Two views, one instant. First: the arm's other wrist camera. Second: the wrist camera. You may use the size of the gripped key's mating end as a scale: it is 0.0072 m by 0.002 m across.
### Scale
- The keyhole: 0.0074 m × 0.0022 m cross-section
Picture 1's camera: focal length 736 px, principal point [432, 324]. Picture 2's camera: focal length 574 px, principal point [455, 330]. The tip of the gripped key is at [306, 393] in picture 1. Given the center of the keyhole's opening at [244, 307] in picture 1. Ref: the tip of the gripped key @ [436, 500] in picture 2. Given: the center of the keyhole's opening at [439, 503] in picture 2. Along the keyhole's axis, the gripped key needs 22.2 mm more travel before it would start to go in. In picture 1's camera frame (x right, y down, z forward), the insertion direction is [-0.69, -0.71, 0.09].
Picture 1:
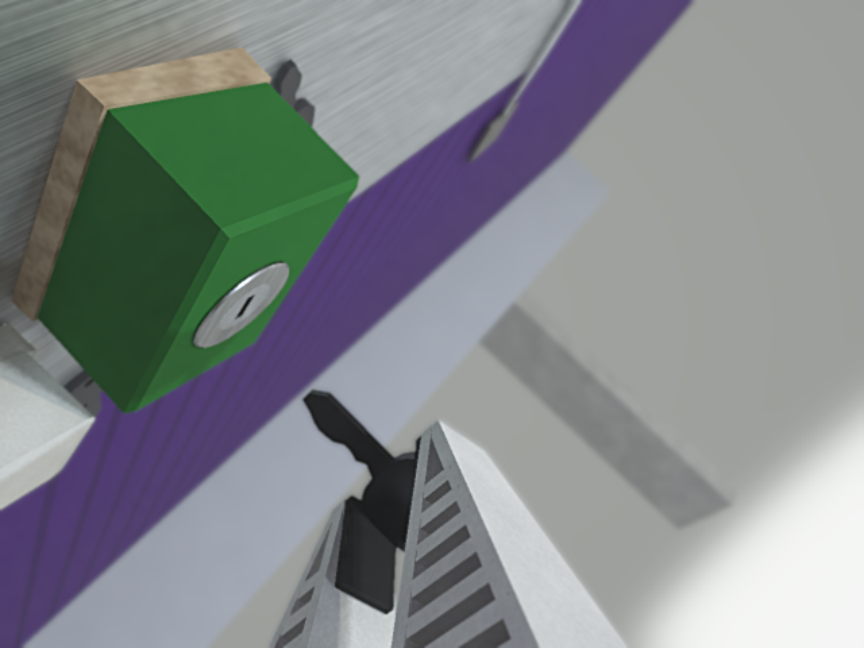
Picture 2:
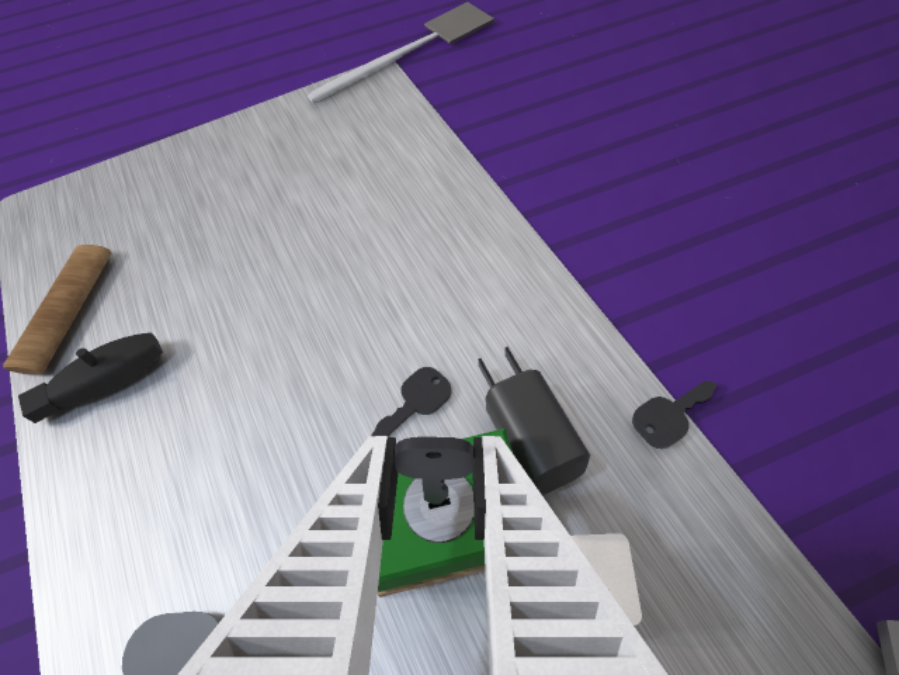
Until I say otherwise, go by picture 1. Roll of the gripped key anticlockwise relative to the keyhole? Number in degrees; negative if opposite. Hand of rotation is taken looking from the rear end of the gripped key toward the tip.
-13
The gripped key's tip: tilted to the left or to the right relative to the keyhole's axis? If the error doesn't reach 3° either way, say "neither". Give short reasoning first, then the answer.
Tip at [306, 393]
20 mm back along its center line: [377, 465]
If it were straight, that would be at [376, 468]
The difference has a component of 2.6 px to the right
At about 5.17 px/mm, that's 2.6 / 5.17 = 0.5 mm
Its rear end leans asin(0.5 / 20) = 1° that way, so its tip points to the left
Answer: neither
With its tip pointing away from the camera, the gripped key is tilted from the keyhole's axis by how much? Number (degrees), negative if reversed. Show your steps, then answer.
If it were straight, the gripped key would be seen about 82° from end-on
It's seen about 90° from end-on
Its rear end leans 90 - 82 = 8° further from the camera, so its tip points nearer to the camera
Answer: -8
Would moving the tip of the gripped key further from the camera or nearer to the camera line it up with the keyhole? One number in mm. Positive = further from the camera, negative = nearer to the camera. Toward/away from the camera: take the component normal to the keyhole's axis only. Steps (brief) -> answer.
Tip at [306, 393], keyhole at [244, 307]
Gap along the axis ≈ 22.2 mm
Pushed straight in, it lands at [231, 313]
Its miss has a component of 3.3 px nearer to the camera
Scale that way ≈ 1.41 px/mm
Offset = 3.3 / 1.41 = 2.3 mm
Answer: 2.3
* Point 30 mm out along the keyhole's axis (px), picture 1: [344, 413]
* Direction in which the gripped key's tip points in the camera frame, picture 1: [-0.70, -0.72, -0.05]
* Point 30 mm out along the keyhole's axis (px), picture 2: [431, 482]
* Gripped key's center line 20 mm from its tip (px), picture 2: [435, 475]
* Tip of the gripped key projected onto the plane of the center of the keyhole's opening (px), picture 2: [442, 514]
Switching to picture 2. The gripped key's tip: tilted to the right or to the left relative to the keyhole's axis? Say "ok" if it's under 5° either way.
ok
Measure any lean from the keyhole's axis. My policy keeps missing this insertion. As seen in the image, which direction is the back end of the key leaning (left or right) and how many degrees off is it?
Right, 3 degrees
